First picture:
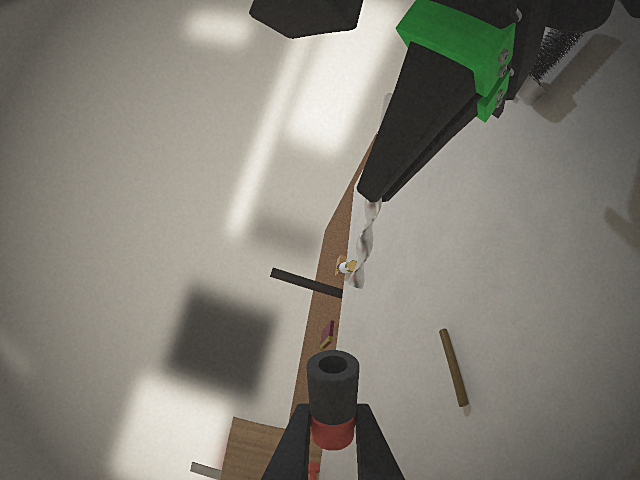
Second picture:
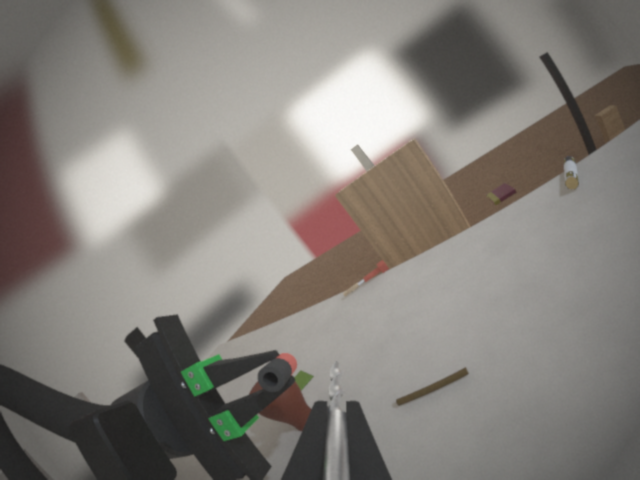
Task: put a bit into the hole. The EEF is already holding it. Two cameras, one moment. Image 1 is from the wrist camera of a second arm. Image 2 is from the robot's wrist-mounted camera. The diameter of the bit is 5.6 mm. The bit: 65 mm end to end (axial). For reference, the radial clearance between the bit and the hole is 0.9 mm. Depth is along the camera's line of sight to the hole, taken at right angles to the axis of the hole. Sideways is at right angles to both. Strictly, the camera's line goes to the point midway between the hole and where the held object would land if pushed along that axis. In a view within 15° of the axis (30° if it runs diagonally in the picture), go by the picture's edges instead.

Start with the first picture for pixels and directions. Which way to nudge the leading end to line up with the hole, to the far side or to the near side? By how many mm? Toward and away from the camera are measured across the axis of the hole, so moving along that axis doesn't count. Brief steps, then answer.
The first picture: leading end at (355, 285), hole at (333, 364)
The second picture: leading end at (336, 366), hole at (270, 379)
Let g be the gap along the axis, d the offset away from the first picture's camera, and s the offset to the right in the first picture
s ≈ 6.0 mm
In the first picture it looks 26.9 mm out along the axis: 0.77 g + 0.64 d - 0.04 s = 26.9
In the second picture it looks -22.3 mm out along the axis: 0.41 g - 0.86 d + 0.3 s = -22.3
Solving: g = 8.6 mm, d = 32.1 mm
Answer: 32.1 mm to the near side

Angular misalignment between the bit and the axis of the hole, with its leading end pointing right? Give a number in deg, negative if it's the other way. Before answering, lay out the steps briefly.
Leading end at (355, 285)
20 mm back along its center line: (367, 230)
If it were straight, that would be at (356, 229)
The difference has a component of 10.5 px right
At about 3.05 px/mm, that's 10.5 / 3.05 = 3.4 mm
Its tail end leans asin(3.4 / 20) = 10° that way, so its leading end points left
Answer: -10
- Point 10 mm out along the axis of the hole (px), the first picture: (333, 331)
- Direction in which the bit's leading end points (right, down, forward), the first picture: [-0.17, 0.95, 0.28]
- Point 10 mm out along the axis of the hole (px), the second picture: (264, 385)
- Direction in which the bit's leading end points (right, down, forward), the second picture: [0.01, 0.04, 1.00]
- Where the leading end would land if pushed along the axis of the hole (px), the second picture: (337, 362)
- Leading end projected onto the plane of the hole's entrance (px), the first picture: (354, 307)

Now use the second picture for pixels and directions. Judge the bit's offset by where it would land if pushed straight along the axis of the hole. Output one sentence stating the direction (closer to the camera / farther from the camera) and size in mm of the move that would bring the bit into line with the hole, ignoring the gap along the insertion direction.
Move it 24.4 mm farther from the camera.
